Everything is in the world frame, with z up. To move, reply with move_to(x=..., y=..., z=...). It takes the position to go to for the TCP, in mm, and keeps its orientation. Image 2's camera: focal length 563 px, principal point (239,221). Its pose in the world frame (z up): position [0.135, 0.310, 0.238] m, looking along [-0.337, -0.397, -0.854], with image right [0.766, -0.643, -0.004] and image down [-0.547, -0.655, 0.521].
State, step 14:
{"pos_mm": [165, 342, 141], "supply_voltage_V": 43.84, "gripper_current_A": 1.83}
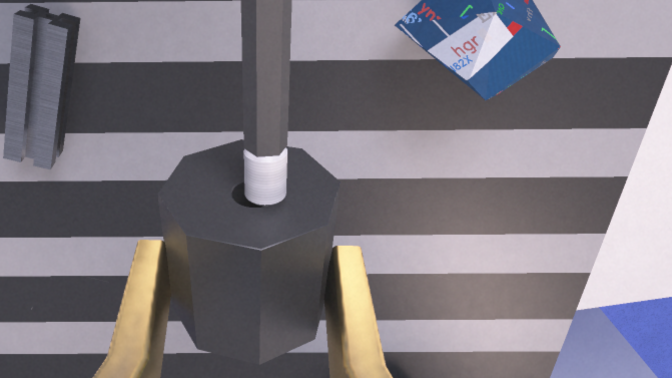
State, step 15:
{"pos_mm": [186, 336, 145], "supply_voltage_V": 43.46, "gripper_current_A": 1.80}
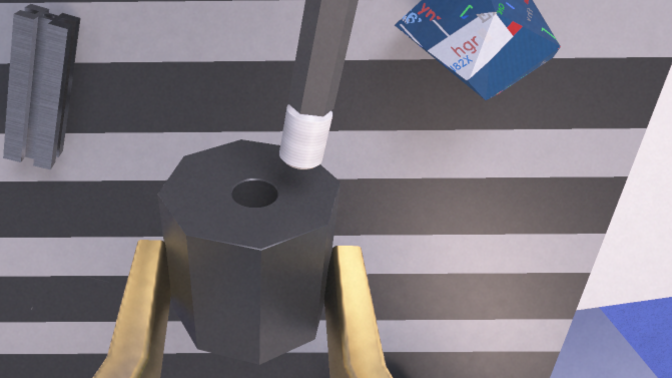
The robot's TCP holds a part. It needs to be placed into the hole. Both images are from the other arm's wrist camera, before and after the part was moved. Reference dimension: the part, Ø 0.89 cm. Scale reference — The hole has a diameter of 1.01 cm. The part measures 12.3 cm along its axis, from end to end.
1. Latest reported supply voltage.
43.46 V
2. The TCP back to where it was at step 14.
move_to(x=165, y=342, z=141)
